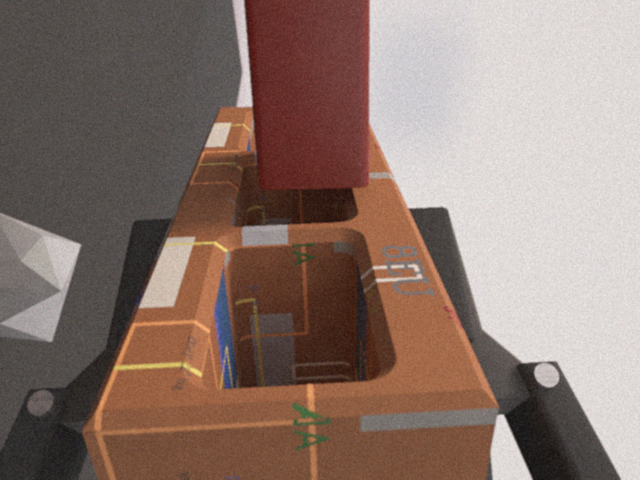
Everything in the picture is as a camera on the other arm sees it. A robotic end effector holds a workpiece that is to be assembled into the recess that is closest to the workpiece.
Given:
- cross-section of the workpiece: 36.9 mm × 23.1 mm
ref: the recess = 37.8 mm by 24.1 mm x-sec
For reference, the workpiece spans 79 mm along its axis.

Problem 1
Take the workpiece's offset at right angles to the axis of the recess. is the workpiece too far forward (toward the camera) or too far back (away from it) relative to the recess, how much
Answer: too far back, 4.9 mm

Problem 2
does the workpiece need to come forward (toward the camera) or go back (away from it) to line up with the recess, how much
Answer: forward, 4.9 mm

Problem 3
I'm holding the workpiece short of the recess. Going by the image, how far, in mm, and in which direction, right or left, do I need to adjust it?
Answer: 6.2 mm, left

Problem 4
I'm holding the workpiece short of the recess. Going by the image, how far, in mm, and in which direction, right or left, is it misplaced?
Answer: 6.2 mm, right

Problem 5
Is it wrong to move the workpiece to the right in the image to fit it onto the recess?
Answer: Yes

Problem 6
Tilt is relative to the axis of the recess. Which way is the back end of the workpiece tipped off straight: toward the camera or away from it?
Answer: The back end is tipped away from the camera.

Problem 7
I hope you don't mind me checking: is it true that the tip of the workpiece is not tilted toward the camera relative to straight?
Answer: No
